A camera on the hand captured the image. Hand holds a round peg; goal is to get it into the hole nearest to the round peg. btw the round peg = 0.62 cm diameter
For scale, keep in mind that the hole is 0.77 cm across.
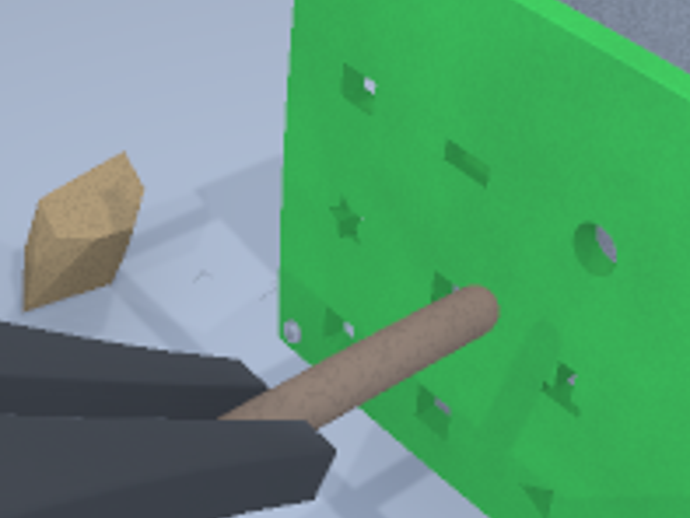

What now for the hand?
It's lined up and straight, so guide it straight in.
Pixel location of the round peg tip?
(491, 301)
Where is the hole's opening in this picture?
(594, 250)
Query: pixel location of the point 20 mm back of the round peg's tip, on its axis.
(364, 370)
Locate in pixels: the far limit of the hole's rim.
(577, 258)
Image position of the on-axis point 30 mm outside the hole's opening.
(423, 340)
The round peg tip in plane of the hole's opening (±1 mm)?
No
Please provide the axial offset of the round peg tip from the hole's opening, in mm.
18.9
